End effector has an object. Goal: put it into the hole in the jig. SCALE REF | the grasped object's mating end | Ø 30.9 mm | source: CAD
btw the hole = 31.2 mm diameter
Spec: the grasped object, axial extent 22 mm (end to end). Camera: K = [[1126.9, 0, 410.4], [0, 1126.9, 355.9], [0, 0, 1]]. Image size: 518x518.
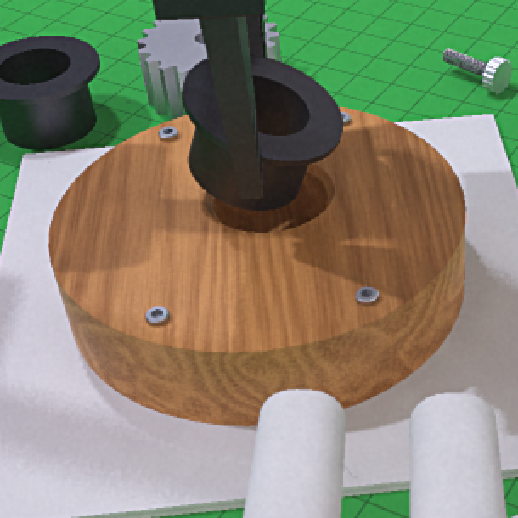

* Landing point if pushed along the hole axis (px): (247, 187)
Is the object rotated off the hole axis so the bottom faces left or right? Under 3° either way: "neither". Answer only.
Left
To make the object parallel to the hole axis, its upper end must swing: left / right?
Left
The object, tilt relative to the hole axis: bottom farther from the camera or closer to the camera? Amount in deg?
Farther, 8°
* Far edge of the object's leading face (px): (243, 133)
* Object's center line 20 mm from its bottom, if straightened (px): (235, 104)
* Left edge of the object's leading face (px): (187, 162)
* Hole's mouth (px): (269, 192)
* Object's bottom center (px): (245, 170)
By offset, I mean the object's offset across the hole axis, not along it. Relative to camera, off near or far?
Far
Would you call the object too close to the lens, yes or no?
No
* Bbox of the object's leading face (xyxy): [188, 132, 300, 210]
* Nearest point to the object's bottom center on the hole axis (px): (267, 175)
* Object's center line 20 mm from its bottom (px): (263, 111)
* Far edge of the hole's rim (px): (264, 161)
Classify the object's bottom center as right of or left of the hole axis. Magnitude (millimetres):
Left, 6 mm
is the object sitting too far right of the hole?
no
